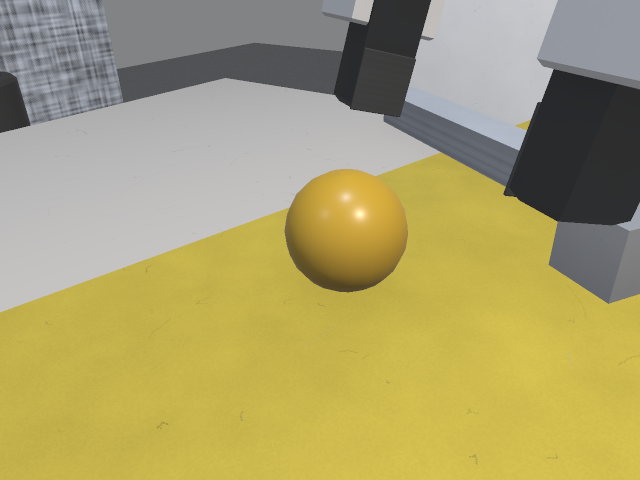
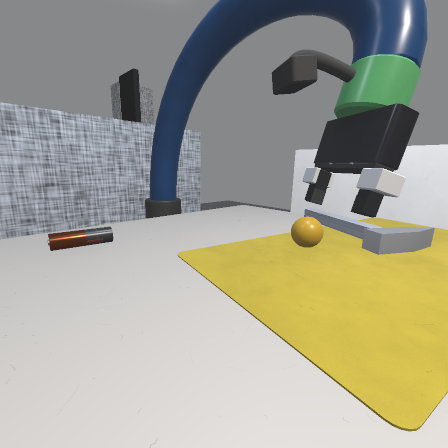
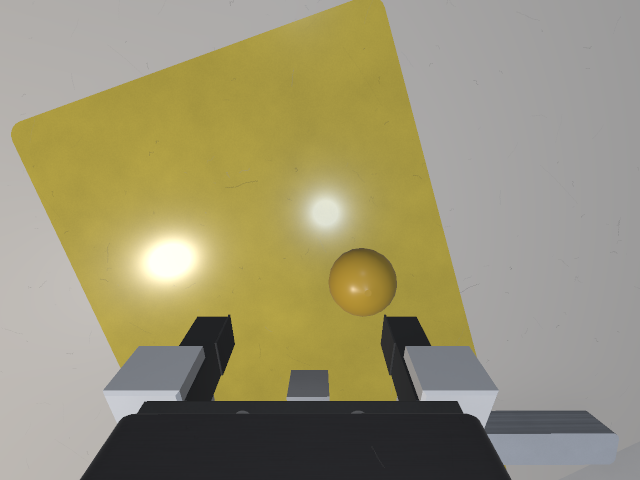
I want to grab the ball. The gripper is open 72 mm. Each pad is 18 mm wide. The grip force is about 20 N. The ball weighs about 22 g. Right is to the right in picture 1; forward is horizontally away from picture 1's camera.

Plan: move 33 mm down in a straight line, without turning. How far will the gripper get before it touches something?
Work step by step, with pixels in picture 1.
Path of the gripper's tip: [438, 146] to [429, 255]
Height above the table: 58 mm to 25 mm
After 21 mm, a finger hits the ball at [357, 171].
Answer: About 21 mm
